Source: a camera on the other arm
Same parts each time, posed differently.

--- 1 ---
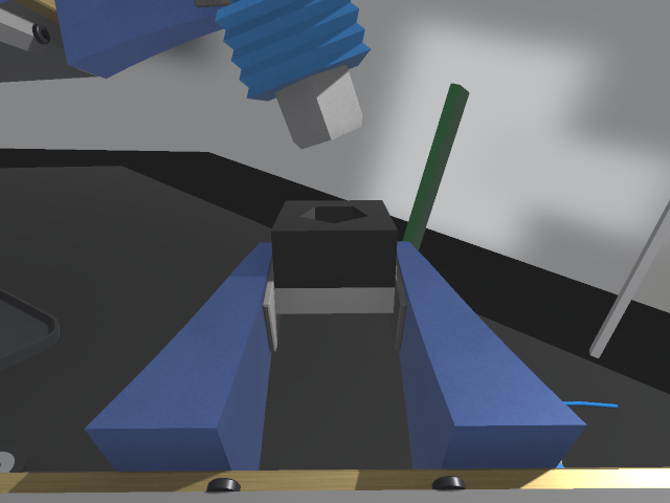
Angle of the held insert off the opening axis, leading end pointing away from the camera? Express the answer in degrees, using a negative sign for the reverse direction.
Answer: 0
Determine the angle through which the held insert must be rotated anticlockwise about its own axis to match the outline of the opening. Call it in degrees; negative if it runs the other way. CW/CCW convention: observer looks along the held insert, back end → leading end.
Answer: -1
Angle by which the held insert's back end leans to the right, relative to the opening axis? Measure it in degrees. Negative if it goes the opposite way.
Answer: -19

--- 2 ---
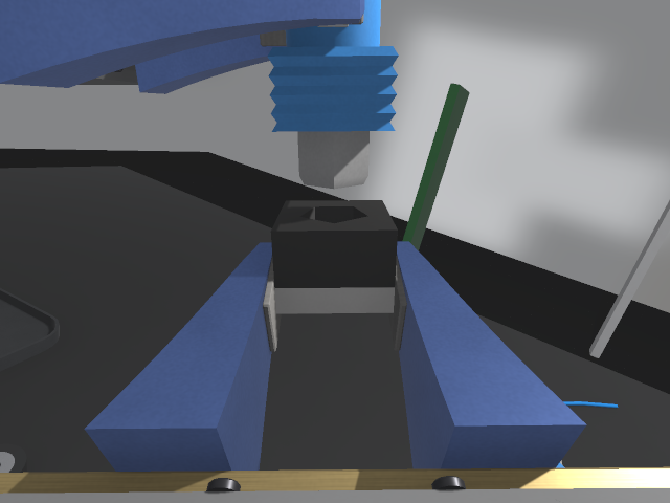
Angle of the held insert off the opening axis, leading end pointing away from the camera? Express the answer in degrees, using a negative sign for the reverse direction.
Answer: 0
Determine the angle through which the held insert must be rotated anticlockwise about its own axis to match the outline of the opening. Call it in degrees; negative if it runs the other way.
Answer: 0
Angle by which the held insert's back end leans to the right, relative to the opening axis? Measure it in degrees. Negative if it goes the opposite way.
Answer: 0

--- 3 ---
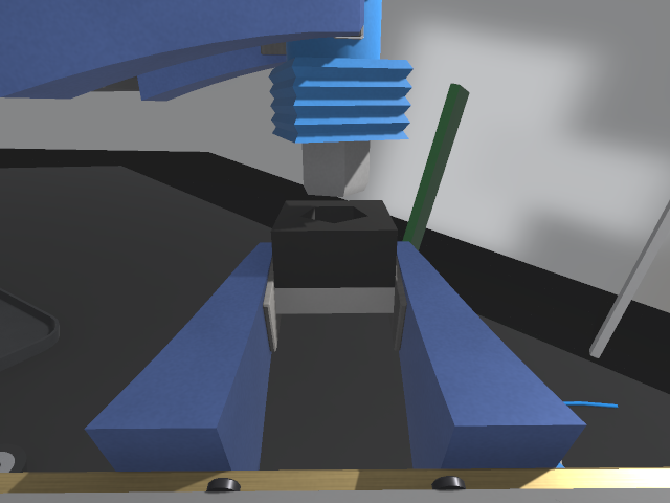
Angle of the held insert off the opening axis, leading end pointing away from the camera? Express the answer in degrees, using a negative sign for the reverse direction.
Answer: 0
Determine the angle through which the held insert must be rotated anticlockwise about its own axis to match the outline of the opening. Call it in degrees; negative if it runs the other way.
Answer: -17
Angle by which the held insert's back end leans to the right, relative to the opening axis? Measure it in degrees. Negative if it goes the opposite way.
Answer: 0

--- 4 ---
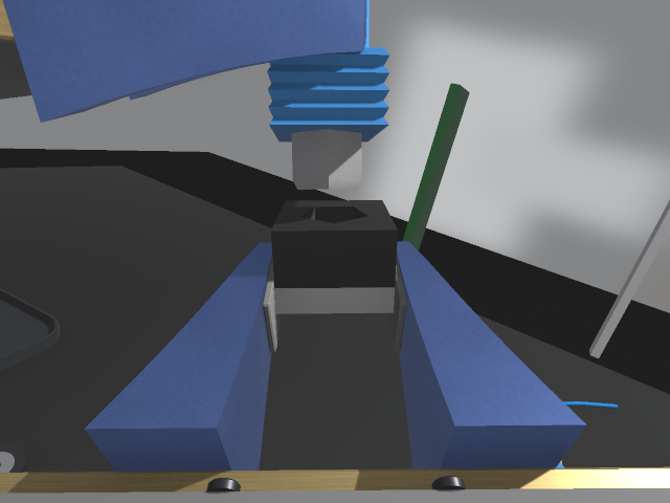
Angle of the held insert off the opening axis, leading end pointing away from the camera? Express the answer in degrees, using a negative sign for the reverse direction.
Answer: -12
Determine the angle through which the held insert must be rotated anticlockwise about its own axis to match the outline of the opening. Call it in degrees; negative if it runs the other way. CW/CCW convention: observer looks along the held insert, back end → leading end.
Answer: -4
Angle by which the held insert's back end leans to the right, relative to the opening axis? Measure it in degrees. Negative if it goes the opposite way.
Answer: 0

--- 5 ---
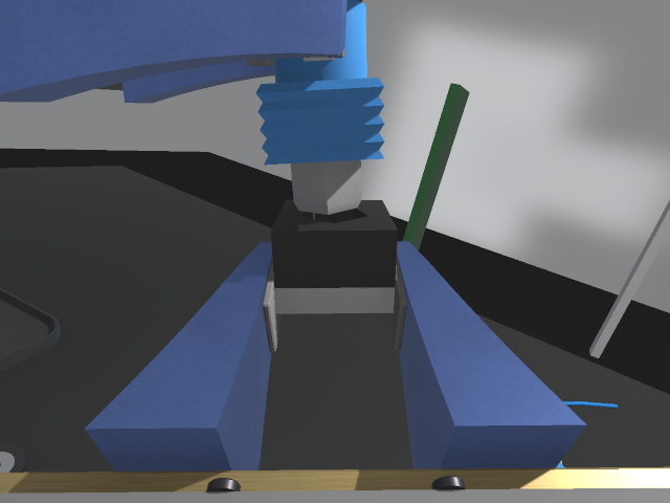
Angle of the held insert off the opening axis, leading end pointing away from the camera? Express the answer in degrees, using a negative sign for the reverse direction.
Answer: 0
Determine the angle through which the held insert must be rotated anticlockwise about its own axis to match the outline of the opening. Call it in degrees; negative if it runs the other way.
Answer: 0
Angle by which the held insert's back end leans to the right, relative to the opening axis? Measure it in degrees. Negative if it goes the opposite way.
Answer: -2

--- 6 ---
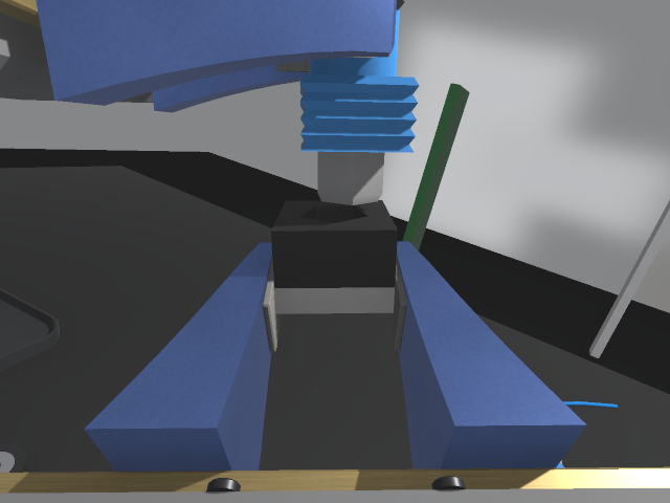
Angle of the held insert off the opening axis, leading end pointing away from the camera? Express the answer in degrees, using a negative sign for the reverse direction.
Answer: -3
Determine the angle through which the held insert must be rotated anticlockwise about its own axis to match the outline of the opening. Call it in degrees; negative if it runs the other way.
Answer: -4
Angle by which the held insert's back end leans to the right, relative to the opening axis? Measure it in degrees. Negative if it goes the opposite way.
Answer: +1

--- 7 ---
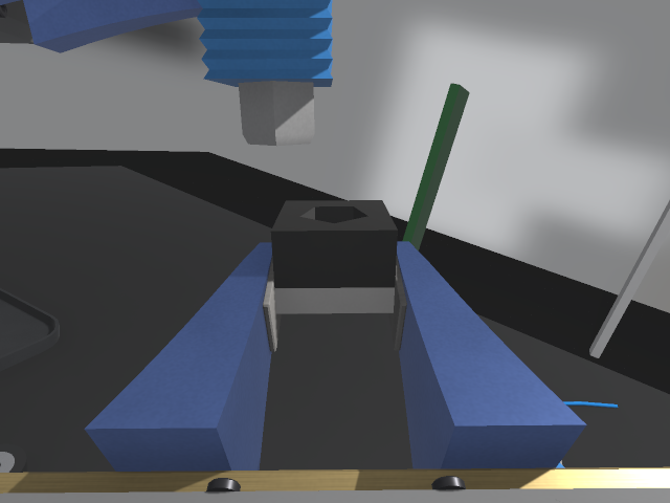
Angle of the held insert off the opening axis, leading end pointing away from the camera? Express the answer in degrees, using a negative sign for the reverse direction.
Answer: -1
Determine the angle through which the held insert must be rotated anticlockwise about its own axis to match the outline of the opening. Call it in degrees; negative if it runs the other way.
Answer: -1
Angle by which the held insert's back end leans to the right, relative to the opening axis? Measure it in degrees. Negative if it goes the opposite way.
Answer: 0
